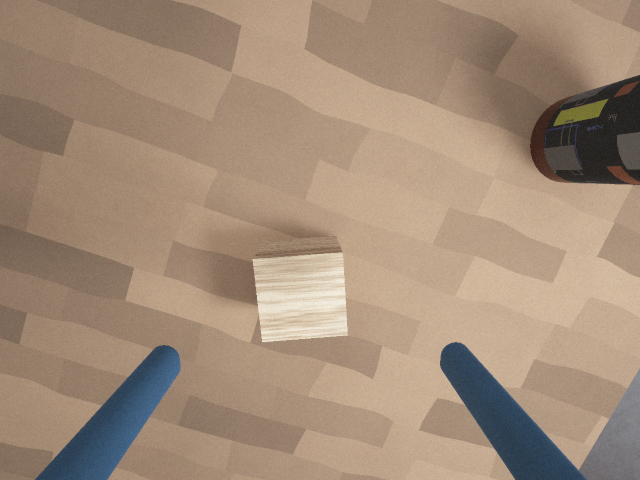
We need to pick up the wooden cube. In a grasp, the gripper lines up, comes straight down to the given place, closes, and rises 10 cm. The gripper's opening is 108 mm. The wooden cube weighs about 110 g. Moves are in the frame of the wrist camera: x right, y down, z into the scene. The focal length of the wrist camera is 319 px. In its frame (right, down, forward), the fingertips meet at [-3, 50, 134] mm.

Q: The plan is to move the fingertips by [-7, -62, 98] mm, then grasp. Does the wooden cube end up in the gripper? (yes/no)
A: no
